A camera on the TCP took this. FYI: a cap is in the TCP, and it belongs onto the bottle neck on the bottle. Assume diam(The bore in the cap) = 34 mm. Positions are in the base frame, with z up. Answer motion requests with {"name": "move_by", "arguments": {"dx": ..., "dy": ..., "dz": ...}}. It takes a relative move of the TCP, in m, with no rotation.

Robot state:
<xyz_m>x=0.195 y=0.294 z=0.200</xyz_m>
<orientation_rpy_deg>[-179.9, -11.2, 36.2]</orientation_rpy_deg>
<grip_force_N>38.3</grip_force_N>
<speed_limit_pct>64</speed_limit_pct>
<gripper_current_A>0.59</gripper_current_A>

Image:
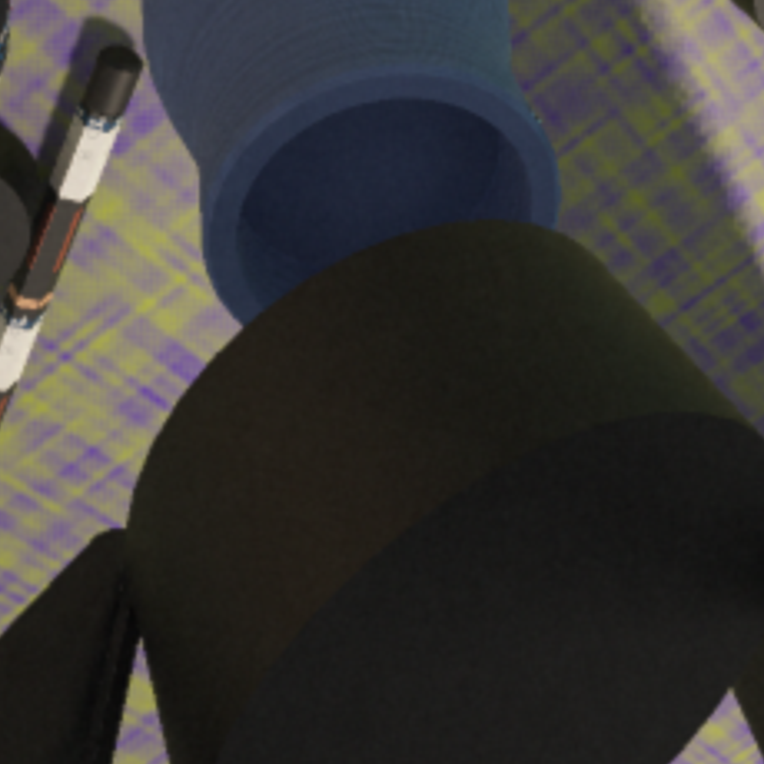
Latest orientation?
[-179.9, -11.2, 36.2]
